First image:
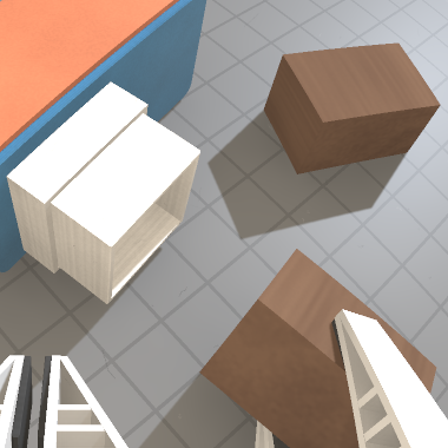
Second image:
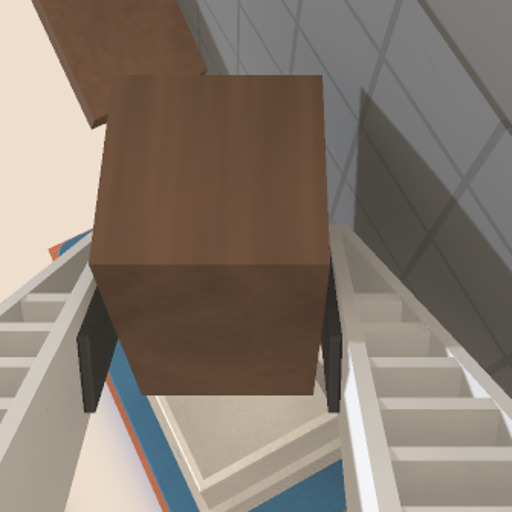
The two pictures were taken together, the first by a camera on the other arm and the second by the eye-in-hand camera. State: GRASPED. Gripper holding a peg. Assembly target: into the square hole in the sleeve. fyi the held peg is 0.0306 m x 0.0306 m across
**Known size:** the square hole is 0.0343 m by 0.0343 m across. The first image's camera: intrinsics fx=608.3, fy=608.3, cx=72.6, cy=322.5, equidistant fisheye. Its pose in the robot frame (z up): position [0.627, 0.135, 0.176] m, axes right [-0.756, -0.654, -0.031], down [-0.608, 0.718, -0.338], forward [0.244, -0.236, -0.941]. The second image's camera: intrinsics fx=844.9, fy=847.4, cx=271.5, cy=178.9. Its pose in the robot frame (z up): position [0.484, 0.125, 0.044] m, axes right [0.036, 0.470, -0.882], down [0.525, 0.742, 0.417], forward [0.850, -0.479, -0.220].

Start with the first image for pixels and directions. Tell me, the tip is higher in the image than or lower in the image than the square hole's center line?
Lower

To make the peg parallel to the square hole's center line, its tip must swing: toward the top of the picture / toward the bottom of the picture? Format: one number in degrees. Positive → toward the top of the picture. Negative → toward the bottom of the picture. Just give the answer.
-1

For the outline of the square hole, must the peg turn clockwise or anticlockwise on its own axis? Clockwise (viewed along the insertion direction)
Anticlockwise

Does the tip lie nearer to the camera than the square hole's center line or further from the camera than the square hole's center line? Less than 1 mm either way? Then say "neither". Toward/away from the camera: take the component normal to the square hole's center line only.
neither

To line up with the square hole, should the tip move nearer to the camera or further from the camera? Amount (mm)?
Further, 0.5 mm
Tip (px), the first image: (249, 309)
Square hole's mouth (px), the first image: (152, 231)
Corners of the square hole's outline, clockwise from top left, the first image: (196, 158), (180, 221), (111, 298), (115, 245)
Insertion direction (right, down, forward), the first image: [-0.76, -0.61, 0.24]
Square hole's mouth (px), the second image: (239, 371)
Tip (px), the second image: (229, 315)
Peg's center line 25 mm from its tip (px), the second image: (223, 254)
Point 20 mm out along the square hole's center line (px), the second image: (232, 338)
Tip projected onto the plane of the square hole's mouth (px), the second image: (242, 376)
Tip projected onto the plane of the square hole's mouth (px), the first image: (149, 234)
